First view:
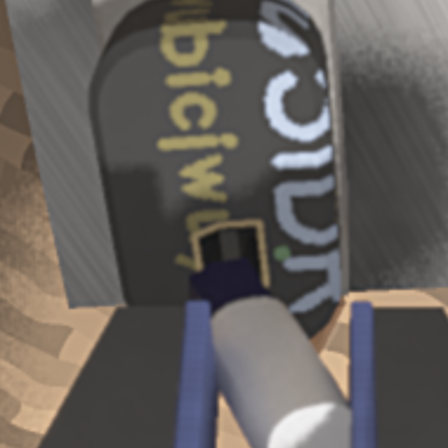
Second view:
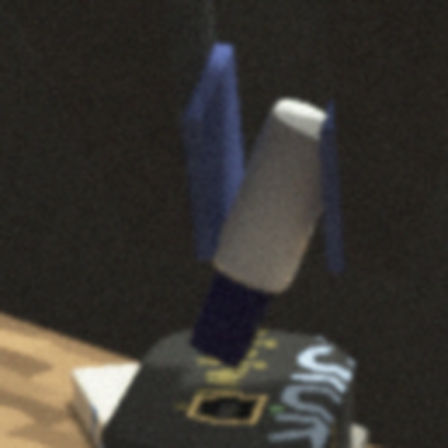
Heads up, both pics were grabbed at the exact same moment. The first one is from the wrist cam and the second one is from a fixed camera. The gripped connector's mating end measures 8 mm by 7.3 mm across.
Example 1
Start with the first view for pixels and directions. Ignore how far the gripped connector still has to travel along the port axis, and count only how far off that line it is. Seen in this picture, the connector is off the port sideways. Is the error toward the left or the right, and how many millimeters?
Toward the left, 0.9 mm

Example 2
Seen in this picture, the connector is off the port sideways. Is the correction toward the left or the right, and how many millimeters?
Toward the right, 0.9 mm

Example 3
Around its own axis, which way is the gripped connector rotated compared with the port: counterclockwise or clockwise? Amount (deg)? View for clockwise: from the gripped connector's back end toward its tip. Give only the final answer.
clockwise, 4.0°

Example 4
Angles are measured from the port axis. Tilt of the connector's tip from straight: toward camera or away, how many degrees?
Away, 6.2°

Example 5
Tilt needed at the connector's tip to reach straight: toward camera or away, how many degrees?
Toward, 6.2°

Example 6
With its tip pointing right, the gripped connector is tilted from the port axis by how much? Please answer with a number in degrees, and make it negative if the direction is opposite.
-20.6

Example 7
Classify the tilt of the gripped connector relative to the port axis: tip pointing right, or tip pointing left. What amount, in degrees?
left, 20.6°
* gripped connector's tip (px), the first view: (217,289)
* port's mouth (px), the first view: (230,255)
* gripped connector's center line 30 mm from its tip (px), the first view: (301,428)
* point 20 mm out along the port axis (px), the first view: (217,346)
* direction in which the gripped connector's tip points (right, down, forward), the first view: [-0.36, -0.52, 0.78]
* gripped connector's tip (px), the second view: (218,350)
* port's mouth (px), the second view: (226,408)
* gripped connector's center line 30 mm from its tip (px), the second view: (301,146)
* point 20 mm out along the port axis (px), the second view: (223,263)
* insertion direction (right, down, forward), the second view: [-0.05, 0.89, 0.46]
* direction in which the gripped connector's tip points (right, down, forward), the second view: [-0.41, 0.81, 0.42]
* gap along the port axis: 8.0 mm
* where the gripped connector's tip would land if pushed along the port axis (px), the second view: (219,407)
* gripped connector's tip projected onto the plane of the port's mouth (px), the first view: (222,255)

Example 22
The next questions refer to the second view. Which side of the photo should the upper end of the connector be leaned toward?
The left.

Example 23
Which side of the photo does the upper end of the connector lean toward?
The right.

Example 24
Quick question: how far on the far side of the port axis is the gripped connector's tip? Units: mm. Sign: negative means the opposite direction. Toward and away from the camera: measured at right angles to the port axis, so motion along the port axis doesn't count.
+0.2
